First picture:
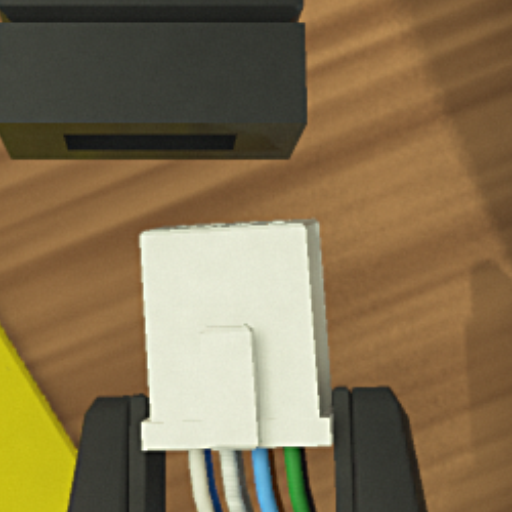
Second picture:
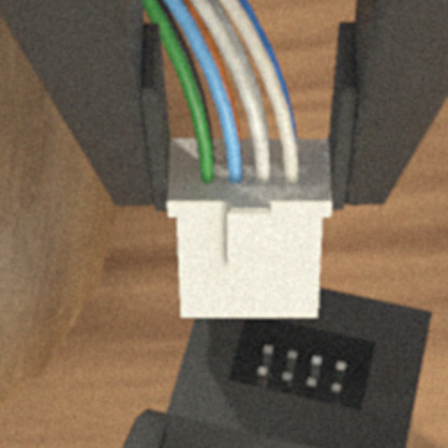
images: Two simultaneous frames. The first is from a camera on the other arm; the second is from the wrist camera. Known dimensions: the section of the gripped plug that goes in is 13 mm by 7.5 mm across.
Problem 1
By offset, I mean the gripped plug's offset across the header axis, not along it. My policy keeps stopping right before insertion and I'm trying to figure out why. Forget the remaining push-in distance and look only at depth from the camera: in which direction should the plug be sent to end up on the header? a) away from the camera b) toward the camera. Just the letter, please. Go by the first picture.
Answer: b
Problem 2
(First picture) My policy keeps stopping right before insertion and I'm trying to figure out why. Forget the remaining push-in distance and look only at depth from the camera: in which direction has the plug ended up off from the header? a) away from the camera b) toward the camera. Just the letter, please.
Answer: a
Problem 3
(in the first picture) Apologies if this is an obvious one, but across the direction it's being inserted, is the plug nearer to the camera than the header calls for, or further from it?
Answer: further
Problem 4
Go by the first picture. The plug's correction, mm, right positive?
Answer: -6.3 mm
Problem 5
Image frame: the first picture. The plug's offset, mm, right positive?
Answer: 6.3 mm
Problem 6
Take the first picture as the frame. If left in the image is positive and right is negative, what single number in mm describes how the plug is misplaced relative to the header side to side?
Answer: -6.3 mm
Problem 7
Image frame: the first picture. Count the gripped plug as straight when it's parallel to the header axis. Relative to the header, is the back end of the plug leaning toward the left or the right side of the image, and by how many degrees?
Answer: Toward the right side, 3.3 degrees
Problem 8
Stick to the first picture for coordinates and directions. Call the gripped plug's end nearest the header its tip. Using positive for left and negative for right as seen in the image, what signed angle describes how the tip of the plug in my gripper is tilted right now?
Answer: 3.3°
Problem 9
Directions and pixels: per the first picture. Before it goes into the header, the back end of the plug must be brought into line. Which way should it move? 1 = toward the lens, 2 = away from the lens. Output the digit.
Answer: 1
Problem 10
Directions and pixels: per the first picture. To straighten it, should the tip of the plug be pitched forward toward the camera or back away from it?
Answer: The tip should be pitched back away from the camera.
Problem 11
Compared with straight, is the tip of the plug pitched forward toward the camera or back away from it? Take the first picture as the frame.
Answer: The tip is pitched forward toward the camera.
